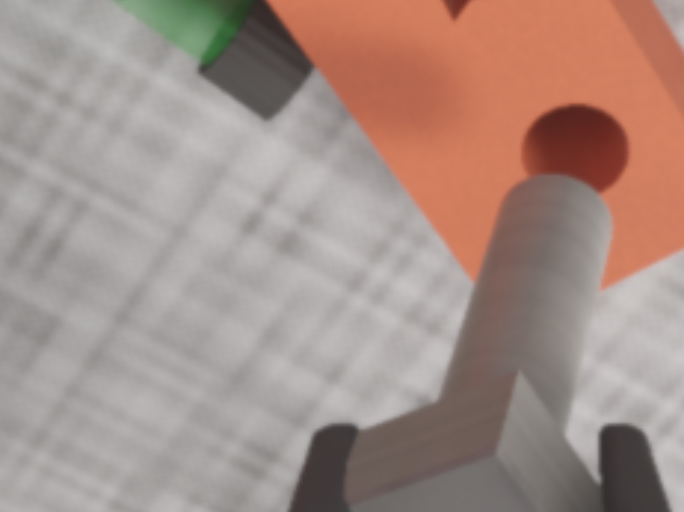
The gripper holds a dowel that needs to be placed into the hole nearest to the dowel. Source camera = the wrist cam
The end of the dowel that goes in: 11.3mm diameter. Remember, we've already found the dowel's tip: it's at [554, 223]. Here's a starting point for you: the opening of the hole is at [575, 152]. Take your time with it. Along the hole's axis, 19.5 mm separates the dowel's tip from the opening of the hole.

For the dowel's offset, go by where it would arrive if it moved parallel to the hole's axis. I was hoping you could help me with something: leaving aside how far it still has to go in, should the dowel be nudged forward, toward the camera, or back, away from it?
back
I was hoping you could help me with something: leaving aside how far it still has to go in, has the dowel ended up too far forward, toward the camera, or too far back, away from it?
forward
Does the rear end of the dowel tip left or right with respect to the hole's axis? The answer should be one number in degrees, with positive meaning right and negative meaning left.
-11
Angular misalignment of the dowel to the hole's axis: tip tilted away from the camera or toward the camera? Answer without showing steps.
Toward
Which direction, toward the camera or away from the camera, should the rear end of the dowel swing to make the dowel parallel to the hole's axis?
Toward
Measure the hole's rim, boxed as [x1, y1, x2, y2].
[521, 104, 629, 199]
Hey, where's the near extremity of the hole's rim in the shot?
[571, 103]
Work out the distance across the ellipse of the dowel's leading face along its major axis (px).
116
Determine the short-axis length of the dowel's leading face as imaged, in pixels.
95
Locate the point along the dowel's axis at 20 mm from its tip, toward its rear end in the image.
[520, 346]
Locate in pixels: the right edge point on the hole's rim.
[629, 148]
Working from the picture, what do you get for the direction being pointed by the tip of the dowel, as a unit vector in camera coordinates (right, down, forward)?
[0.18, -0.55, 0.81]
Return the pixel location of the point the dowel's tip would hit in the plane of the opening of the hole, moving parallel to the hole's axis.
[548, 129]
